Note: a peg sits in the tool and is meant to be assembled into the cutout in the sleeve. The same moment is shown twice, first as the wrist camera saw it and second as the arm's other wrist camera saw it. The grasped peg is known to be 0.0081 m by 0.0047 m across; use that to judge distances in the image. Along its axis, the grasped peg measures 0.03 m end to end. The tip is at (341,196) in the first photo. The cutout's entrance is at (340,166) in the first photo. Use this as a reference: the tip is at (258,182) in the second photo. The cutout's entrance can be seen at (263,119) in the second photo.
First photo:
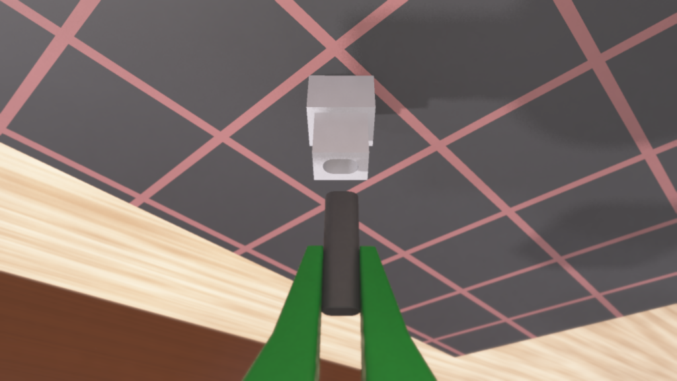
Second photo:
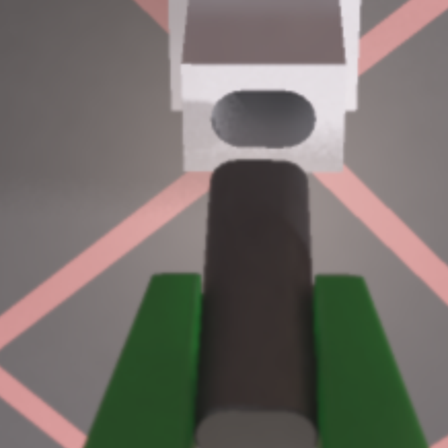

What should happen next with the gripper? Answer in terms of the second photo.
It's lined up and straight, so guide it straight in.
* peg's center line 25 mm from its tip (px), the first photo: (341,291)
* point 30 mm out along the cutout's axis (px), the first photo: (339,271)
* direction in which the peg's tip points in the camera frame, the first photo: [0.01, -0.79, 0.61]
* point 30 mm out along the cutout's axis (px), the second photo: (262,340)
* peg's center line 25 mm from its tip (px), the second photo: (256,389)
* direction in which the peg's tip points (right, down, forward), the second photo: [0.01, -0.50, 0.87]
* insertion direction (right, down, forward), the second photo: [0.01, -0.50, 0.87]
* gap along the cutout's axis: 9.7 mm
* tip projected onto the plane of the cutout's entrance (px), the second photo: (259,121)
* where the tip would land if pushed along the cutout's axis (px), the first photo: (342,166)

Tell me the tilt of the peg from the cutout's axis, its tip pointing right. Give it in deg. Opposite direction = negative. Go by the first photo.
0
